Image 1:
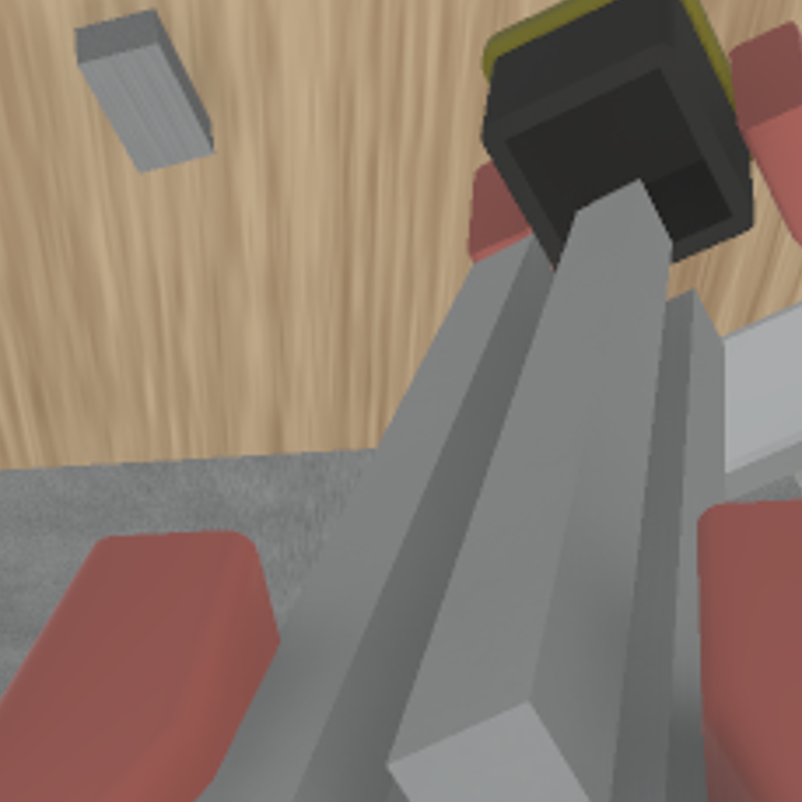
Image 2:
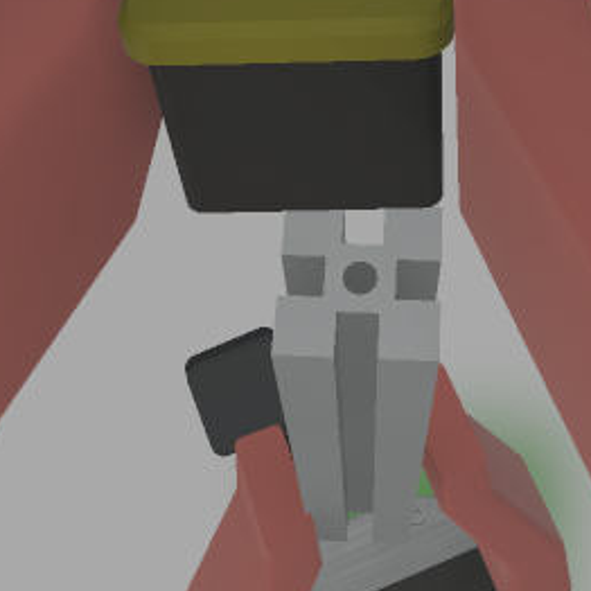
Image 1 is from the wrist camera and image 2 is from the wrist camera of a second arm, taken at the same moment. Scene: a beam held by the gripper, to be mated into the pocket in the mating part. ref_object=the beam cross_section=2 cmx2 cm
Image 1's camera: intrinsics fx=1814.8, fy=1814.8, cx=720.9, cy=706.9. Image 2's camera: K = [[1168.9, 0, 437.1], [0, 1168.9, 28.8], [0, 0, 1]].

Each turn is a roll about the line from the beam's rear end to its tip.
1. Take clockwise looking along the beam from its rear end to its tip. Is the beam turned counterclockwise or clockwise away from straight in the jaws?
counterclockwise
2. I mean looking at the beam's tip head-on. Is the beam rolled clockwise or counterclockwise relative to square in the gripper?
clockwise
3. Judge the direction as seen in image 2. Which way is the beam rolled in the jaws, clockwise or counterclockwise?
clockwise
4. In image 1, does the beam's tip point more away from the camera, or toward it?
away
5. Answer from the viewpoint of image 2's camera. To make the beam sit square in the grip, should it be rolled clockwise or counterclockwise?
counterclockwise
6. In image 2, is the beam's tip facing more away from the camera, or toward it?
toward
